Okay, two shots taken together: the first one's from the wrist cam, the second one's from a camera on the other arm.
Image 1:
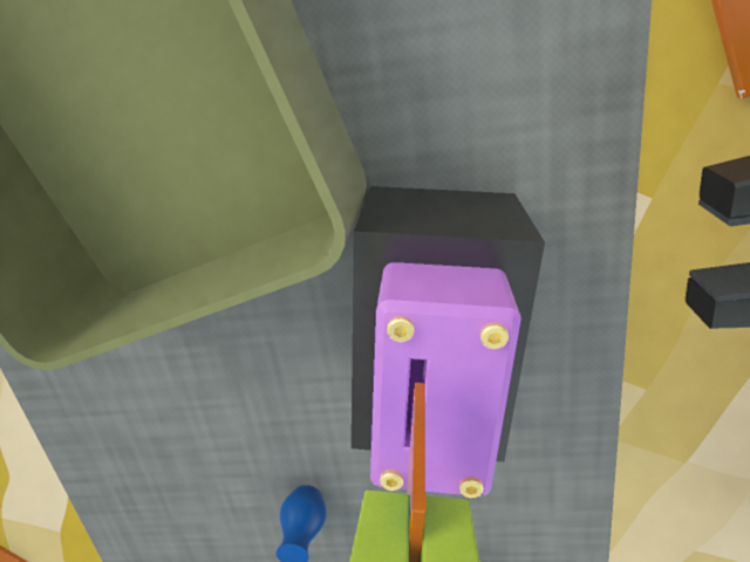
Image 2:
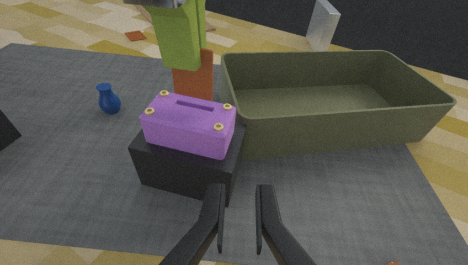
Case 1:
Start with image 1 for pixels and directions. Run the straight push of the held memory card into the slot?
Yes. It's lined up and straight, so slide it straight in.
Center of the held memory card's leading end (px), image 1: [416, 427]
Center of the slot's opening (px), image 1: [415, 406]
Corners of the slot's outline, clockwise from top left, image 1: [410, 359], [427, 360], [419, 449], [404, 448]
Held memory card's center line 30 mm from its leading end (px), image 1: [413, 553]
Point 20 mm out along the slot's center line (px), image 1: [413, 473]
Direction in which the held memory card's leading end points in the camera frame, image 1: [0.09, -0.42, 0.90]
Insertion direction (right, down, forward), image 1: [0.09, -0.42, 0.90]
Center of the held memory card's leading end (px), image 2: [193, 96]
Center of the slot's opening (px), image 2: [194, 105]
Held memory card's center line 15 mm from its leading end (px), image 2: [192, 75]
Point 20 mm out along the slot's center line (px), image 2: [192, 78]
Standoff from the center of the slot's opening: 7.1 mm
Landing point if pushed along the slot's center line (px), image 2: [194, 105]
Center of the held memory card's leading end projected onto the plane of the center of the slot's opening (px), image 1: [416, 406]
